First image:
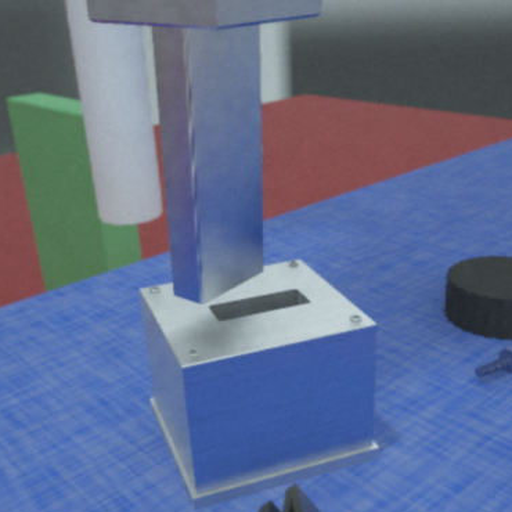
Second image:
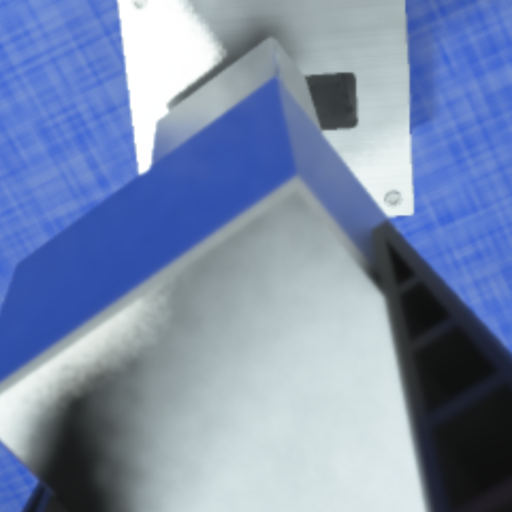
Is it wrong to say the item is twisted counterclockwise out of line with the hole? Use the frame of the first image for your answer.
No
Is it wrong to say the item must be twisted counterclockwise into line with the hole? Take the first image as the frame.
Yes
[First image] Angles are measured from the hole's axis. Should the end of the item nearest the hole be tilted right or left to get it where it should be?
right
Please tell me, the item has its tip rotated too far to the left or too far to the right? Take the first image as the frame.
Too far to the left.
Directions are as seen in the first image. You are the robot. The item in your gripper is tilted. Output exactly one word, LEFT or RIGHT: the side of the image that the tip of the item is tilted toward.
LEFT
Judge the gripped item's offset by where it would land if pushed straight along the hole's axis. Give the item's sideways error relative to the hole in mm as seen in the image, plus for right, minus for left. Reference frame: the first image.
-14.3 mm
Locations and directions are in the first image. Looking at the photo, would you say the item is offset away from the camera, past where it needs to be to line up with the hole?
Yes
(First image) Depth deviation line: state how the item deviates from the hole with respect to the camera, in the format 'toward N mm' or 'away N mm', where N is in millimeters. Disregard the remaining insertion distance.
away 0.9 mm
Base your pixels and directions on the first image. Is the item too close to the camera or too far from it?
Too far
